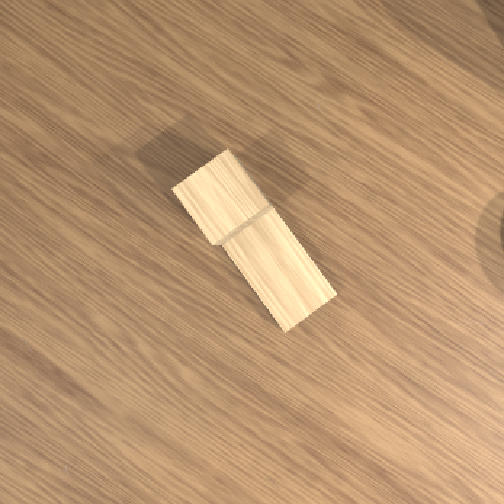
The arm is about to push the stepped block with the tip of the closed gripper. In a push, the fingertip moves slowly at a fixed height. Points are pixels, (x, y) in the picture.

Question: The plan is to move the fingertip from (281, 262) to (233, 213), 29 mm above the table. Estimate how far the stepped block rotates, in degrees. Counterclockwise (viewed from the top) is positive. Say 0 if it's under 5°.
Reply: 0
